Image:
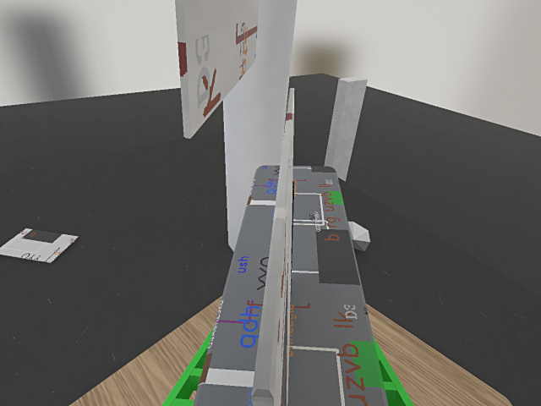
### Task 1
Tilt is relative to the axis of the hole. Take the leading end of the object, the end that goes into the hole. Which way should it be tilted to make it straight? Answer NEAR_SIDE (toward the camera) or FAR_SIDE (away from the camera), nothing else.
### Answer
NEAR_SIDE
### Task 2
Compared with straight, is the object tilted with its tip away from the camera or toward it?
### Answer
It's tilted with its tip away from the camera.
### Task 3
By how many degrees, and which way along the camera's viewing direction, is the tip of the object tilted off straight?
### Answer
2° away from the camera
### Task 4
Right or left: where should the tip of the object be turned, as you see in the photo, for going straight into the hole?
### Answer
right
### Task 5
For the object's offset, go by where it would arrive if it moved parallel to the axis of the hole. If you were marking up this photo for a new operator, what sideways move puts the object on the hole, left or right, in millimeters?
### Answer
Right, 14.4 mm
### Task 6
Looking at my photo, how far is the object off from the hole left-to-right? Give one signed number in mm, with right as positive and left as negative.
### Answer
-14.4 mm
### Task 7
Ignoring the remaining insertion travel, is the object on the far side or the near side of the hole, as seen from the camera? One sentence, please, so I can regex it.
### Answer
It is on the near side.
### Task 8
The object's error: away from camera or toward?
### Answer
Toward the camera.
